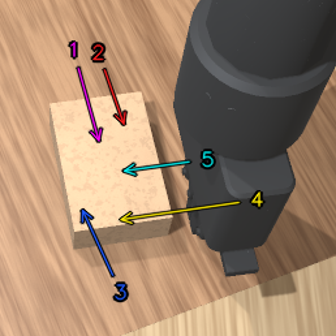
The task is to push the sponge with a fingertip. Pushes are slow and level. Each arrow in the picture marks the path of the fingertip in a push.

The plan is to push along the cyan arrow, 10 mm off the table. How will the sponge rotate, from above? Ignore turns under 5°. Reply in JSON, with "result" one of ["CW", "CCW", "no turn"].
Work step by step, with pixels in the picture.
The push goes from (189, 161) to (124, 170).
In the picture, it goes mostly left.
The center of mass is at (107, 168).
The push's line passes through the center of mass.
Pushing left, through the center of mass, slides it with almost no turn.
Answer: {"result": "no turn"}
